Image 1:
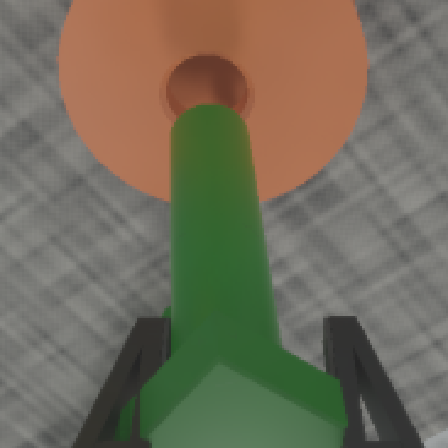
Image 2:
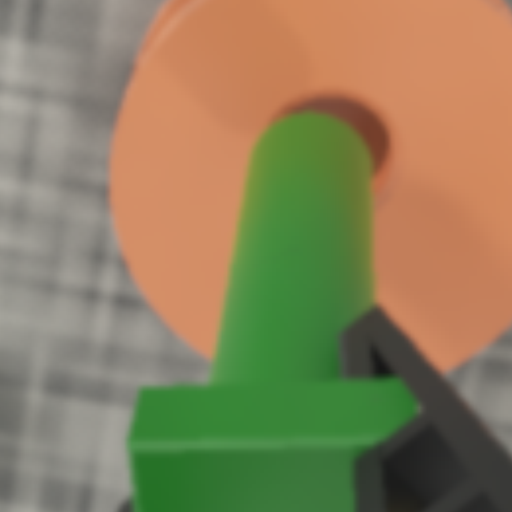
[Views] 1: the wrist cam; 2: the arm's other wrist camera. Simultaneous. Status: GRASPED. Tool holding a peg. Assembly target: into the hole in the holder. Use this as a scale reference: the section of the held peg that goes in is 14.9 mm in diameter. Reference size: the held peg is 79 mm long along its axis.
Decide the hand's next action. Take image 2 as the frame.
Swing the peg's back end 3° right and 2° towards the camera, pivoting on its leading end. Move the peg 3 mm right and 2 mm away from the camera. Then push it straight in.
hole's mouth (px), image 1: (207, 95)
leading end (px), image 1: (209, 139)
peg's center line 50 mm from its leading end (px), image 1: (223, 303)
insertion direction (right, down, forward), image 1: [0.01, -0.54, 0.84]
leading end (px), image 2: (309, 172)
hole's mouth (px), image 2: (330, 159)
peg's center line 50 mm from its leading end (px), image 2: (294, 376)
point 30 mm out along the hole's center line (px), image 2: (340, 247)
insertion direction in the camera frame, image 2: [0.01, -0.25, 0.97]
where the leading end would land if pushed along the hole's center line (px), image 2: (307, 142)
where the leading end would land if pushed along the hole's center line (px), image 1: (211, 112)
